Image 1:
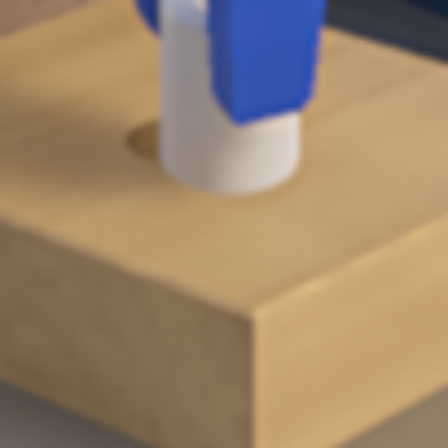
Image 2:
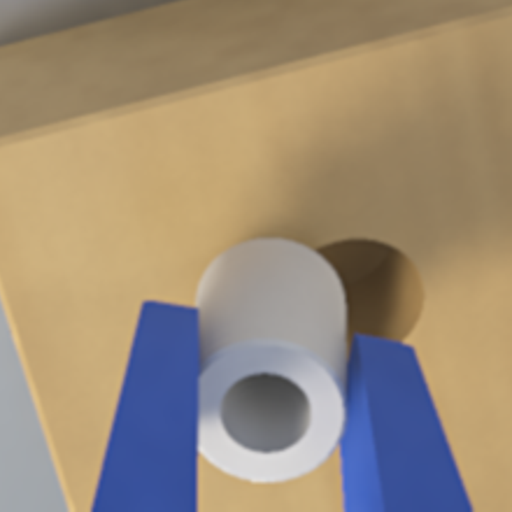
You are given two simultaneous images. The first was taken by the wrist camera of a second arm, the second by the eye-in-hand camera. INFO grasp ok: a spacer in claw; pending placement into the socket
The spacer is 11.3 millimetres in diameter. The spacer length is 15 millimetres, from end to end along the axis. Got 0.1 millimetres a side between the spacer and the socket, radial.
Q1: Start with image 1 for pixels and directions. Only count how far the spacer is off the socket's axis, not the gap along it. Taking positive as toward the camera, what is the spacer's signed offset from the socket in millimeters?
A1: +5.9 mm
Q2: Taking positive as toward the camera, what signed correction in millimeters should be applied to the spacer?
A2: -5.9 mm
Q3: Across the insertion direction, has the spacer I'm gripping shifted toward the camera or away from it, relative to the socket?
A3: It has shifted toward the camera.
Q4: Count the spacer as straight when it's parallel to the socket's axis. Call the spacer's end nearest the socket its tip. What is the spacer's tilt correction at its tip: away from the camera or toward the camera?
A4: The tip needs 11° toward the camera.
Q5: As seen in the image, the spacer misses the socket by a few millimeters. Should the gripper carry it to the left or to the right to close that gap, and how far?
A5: To the left, 2.8 mm
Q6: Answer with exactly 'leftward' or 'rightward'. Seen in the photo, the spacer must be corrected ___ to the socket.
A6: leftward
